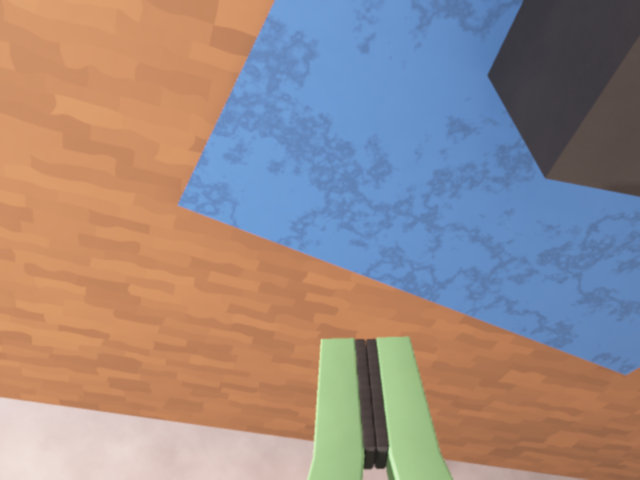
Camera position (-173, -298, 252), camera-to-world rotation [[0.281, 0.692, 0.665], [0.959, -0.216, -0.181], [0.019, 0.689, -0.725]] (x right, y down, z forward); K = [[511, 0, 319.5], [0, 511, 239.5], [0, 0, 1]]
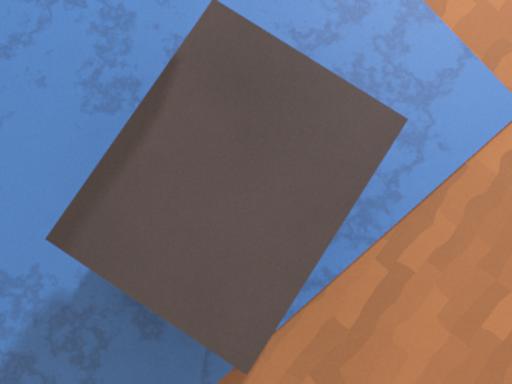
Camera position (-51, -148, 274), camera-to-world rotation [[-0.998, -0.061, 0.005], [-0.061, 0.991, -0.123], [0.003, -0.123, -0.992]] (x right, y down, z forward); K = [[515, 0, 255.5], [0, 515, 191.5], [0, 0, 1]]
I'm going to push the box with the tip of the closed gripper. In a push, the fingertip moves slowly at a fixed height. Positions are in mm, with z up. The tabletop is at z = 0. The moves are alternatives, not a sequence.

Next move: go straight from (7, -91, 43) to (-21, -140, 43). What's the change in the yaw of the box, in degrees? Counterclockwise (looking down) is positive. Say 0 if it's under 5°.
0

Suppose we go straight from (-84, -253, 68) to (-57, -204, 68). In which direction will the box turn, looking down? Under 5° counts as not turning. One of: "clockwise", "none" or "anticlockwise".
none

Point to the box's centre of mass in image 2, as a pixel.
(234, 193)
